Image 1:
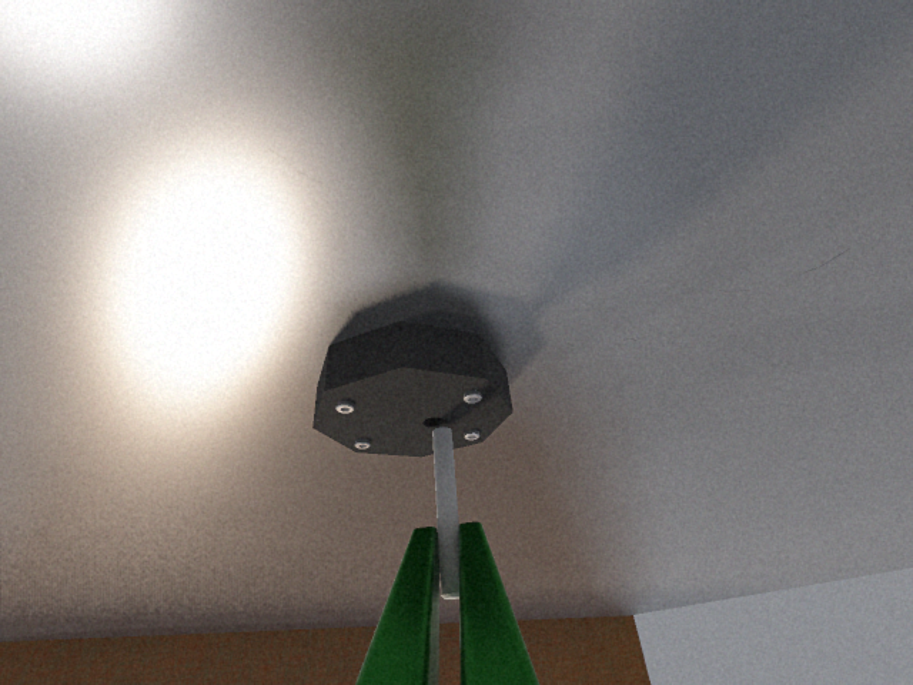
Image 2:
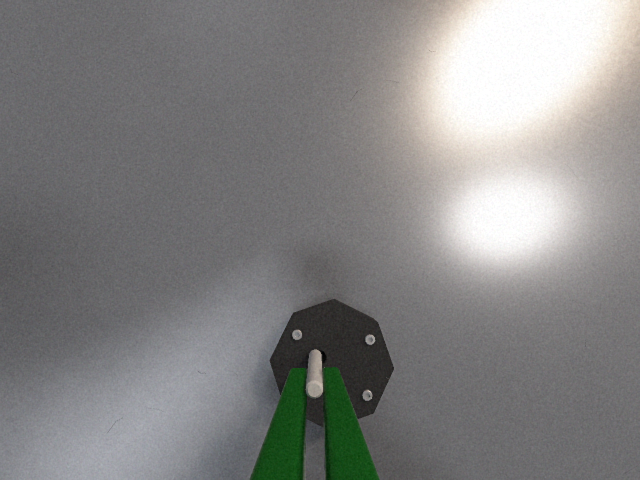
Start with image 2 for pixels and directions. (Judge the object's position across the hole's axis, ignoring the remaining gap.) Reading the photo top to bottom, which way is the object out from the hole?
Toward the top
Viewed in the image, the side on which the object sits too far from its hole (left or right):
Left
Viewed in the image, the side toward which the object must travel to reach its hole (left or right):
Right
